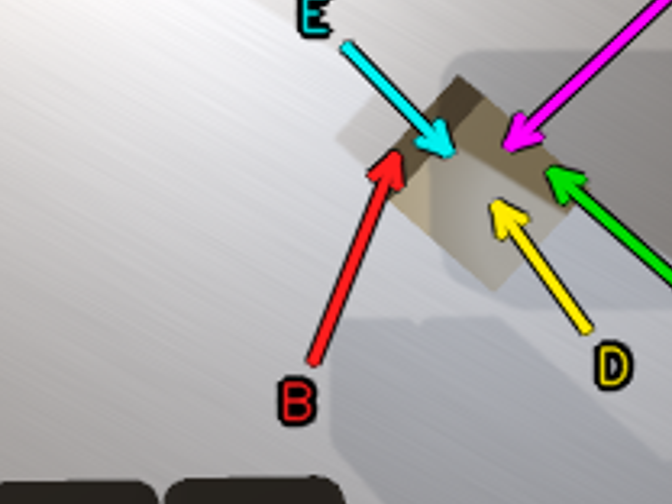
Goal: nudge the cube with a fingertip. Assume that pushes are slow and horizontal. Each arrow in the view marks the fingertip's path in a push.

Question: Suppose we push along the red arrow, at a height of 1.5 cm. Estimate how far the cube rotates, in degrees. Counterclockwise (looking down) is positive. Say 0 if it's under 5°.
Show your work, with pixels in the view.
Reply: The push goes from (313, 361) to (394, 156).
In the view, it goes mostly up.
The center of mass is at (475, 180).
The push's line passes left of the center of mass.
Pushing up, left of the center of mass, turns it clockwise.
Answer: -48
